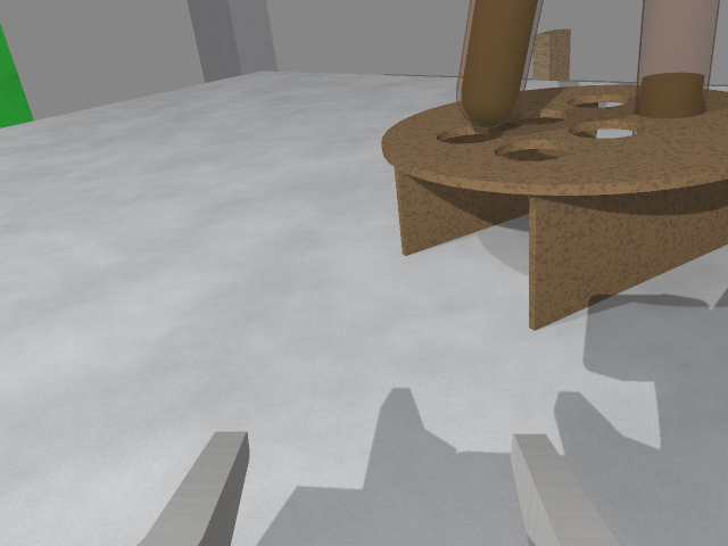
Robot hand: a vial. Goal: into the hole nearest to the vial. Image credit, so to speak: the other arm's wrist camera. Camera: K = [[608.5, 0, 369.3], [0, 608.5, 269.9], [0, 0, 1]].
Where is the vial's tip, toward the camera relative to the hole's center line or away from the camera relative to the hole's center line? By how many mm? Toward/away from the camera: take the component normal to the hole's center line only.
0 mm
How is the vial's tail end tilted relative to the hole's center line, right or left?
Right
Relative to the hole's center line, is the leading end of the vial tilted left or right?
Left
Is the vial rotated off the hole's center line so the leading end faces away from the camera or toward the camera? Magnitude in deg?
1° away
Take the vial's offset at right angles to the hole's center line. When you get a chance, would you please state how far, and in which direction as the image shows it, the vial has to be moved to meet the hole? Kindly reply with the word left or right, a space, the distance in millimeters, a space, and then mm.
left 5 mm
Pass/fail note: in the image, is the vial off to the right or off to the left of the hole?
Off to the right
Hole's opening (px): (470, 134)
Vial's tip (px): (483, 126)
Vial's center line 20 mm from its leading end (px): (492, 75)
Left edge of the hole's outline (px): (436, 137)
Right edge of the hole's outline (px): (504, 132)
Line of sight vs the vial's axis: 76°
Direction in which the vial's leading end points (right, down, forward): [-0.09, 0.88, 0.48]
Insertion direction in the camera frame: [0.11, 0.90, 0.43]
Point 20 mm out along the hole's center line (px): (468, 84)
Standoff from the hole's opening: 3 mm
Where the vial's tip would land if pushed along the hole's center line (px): (483, 133)
